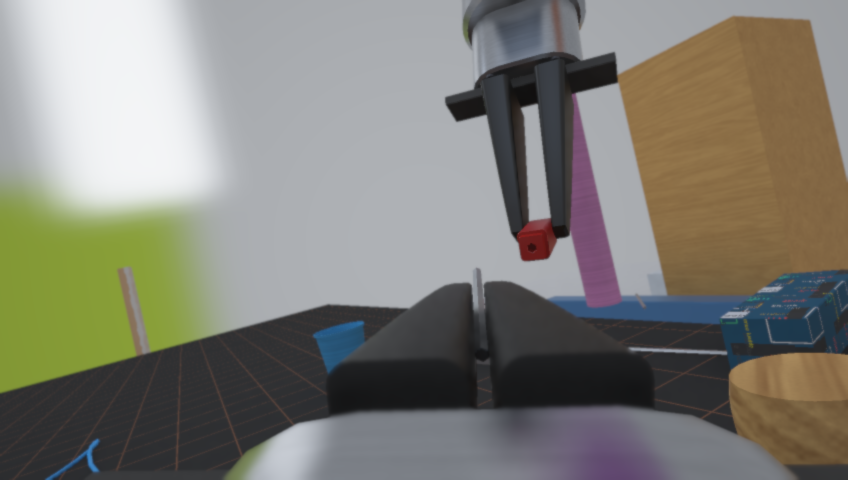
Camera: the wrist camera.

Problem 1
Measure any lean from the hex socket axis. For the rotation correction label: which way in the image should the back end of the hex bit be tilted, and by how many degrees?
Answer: Left, 15°

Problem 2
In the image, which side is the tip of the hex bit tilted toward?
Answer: Left

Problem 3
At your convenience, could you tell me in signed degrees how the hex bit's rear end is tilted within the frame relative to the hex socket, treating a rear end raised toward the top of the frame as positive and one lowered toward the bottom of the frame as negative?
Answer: +2°

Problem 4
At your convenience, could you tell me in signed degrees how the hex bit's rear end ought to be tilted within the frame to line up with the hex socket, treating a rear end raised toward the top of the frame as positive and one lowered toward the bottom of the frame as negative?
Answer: -2°

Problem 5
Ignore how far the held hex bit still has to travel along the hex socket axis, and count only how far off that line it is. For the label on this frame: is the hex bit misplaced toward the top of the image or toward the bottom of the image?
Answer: Bottom

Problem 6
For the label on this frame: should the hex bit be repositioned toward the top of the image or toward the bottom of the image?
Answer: Top

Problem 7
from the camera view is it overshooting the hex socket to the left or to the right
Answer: to the left

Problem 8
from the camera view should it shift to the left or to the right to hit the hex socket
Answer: to the right
